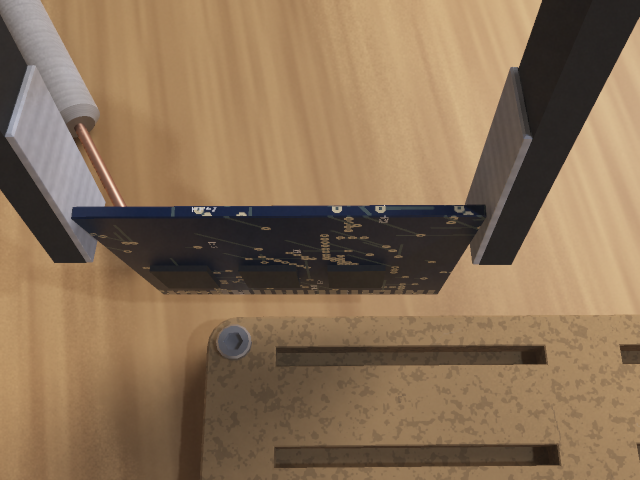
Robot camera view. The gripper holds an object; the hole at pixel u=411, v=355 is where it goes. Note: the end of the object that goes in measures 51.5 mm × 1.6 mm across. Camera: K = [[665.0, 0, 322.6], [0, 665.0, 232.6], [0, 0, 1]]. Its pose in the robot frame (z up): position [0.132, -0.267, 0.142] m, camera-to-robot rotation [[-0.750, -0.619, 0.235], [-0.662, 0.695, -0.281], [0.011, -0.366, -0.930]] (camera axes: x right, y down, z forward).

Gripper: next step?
Tilt the object's top 2 deg right and 4 deg up in the image, pivoting on its lower end. Move the object 22 mm right and 10 mm down in the image. Then guide it straight in.

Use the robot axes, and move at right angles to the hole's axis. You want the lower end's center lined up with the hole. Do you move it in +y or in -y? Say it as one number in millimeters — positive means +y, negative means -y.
-7

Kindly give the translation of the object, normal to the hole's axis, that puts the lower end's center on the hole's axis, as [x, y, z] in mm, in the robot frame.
[-23.2, -6.9, 0.0]

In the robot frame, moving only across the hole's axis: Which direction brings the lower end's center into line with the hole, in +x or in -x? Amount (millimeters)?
-x, 23 mm

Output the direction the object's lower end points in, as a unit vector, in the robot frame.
[0.02, -0.08, -1.00]
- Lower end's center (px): [299, 290]
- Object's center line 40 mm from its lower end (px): [280, 224]
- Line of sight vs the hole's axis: 14 deg
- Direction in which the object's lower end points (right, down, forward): [0.03, 0.30, 0.95]

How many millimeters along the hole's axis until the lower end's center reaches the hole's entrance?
Hard to tell when looking along the axis: about 3 to 17 mm. A look from the side would help.
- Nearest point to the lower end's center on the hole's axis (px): [419, 344]
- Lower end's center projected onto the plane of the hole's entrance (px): [301, 305]
